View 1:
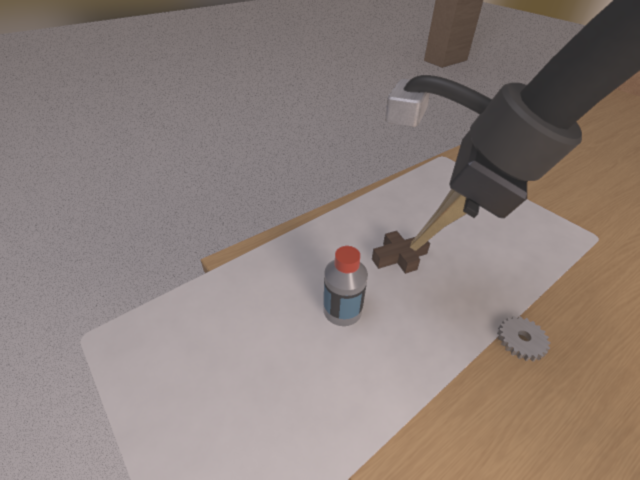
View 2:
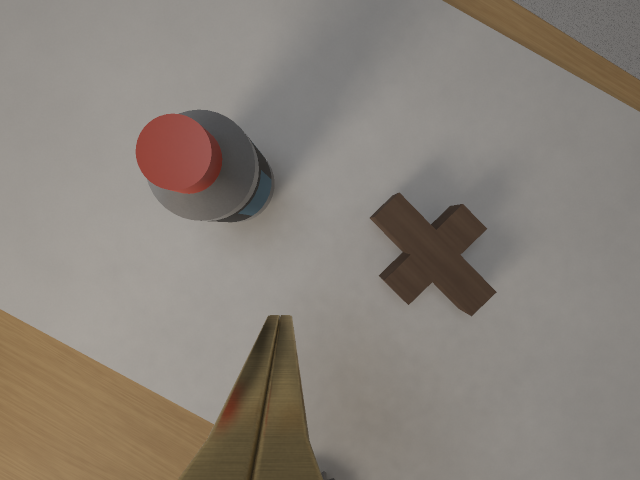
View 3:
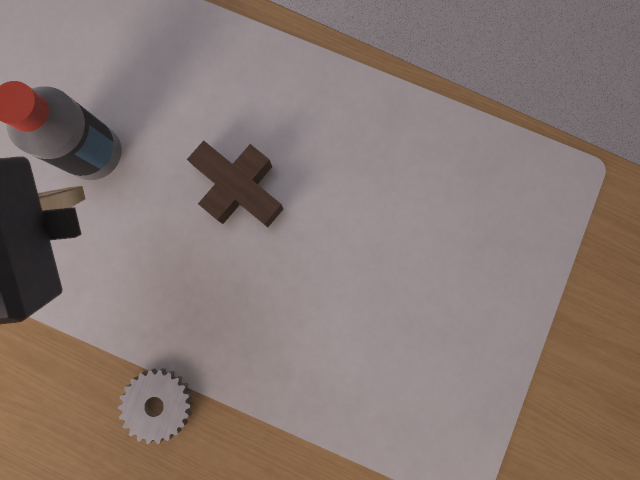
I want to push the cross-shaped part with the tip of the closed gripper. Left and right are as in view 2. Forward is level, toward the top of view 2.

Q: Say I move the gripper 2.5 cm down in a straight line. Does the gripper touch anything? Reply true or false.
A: false
